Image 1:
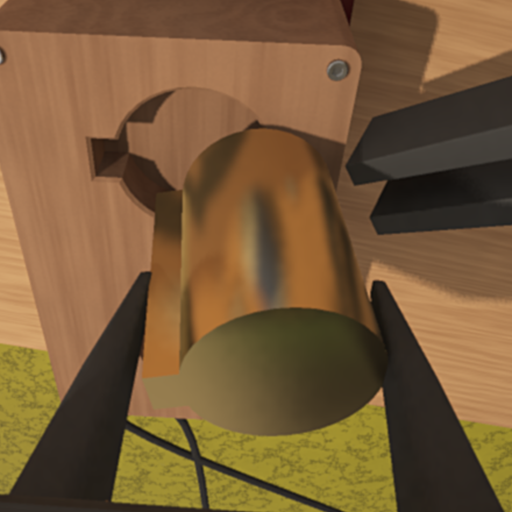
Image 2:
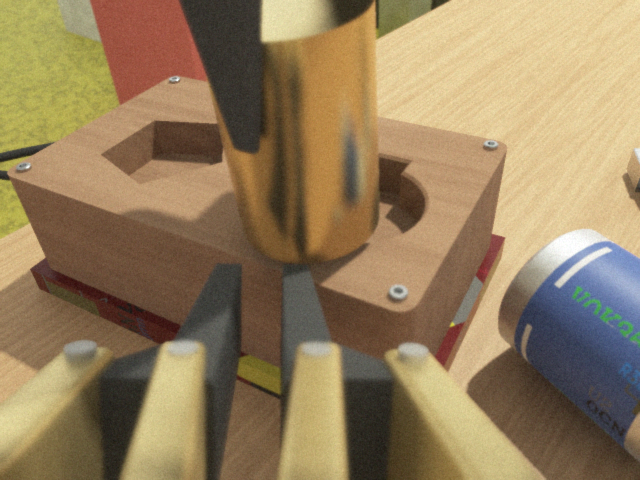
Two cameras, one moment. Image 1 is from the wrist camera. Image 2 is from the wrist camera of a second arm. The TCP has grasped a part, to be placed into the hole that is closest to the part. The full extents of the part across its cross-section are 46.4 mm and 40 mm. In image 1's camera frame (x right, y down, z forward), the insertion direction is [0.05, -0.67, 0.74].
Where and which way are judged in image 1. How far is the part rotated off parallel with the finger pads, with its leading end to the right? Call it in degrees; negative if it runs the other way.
-6

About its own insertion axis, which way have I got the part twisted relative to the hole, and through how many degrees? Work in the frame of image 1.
Counterclockwise, through 10 degrees.

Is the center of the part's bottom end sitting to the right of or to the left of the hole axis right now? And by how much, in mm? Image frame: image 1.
17.3 mm right

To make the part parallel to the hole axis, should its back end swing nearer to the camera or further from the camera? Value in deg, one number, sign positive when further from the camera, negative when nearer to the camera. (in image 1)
0

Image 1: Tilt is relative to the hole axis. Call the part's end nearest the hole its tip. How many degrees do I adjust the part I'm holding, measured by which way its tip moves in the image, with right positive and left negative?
4°

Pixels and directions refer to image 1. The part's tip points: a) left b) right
a

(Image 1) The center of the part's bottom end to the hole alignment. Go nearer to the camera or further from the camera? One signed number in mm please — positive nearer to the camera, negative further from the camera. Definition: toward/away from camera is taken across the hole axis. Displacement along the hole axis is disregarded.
6.5

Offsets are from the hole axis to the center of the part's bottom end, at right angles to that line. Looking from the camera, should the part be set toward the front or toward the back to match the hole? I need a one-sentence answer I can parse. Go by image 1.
It should be set toward the front.
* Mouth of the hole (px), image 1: (193, 164)
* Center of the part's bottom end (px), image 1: (256, 195)
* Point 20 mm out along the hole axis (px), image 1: (187, 209)
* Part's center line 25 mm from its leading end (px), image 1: (265, 256)
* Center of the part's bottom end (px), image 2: (310, 214)
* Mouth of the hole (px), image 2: (357, 198)
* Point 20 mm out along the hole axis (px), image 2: (357, 141)
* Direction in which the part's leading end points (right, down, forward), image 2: [0.09, 0.74, 0.67]
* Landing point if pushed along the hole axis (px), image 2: (311, 223)
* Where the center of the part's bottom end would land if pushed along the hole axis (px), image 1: (256, 188)
